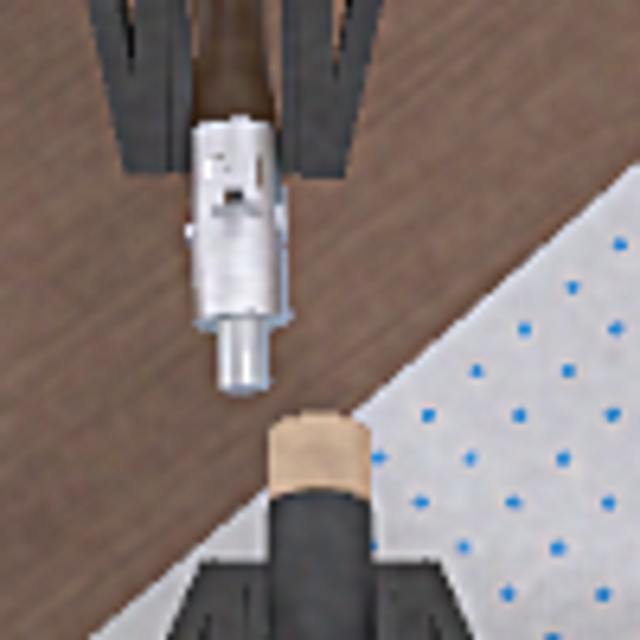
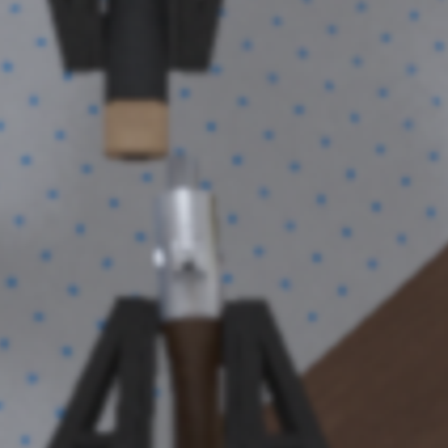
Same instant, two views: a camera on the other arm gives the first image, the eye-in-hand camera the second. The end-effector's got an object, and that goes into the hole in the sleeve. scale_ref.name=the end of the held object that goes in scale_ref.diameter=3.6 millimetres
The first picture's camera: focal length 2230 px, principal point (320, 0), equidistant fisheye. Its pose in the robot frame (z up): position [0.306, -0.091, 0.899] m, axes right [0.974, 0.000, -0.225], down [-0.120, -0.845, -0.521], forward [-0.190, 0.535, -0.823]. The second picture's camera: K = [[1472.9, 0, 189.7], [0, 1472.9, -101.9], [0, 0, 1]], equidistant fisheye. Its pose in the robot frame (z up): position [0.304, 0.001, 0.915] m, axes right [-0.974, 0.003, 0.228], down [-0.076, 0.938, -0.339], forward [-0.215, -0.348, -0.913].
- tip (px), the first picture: (245, 388)
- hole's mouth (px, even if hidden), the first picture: (320, 430)
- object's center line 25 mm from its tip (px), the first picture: (231, 62)
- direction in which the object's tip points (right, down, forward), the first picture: [0.05, 0.94, -0.35]
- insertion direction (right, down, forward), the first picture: [0.00, 0.84, -0.54]
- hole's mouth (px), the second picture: (135, 157)
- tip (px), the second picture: (181, 160)
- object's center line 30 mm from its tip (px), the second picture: (197, 418)
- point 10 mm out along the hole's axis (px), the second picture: (135, 241)
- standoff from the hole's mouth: 1.3 mm
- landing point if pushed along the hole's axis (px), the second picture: (181, 149)
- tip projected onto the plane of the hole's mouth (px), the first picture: (245, 404)
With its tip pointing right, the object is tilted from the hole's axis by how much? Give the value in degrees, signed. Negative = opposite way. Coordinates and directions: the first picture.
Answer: 3
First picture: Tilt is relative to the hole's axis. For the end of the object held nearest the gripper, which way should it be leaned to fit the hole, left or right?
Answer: right
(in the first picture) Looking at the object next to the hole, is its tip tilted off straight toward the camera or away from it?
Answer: Its tip is tilted off away from the camera.
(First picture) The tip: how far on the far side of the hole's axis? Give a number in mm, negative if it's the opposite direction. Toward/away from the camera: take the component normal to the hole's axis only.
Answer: -5.0
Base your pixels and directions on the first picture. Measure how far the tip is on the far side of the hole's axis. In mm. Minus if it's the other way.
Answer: -5.0
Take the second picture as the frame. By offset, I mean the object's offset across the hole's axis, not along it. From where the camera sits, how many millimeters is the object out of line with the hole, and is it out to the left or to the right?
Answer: 5.3 mm, to the right
